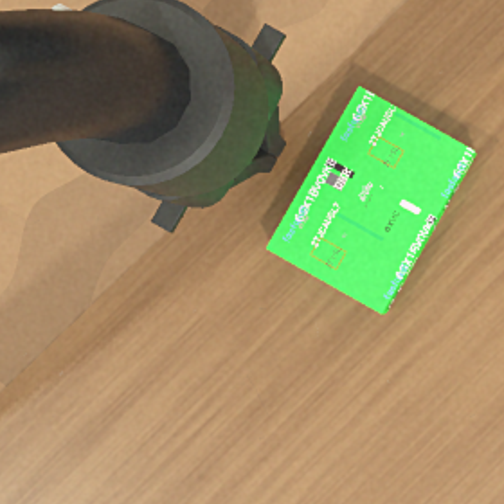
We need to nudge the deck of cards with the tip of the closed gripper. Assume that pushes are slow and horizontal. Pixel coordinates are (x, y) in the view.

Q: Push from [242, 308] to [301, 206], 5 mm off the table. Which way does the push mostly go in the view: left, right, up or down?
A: up

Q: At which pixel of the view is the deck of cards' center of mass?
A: [372, 200]

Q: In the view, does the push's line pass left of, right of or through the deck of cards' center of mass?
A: Left of it

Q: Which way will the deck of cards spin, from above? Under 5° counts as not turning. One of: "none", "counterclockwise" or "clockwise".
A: clockwise
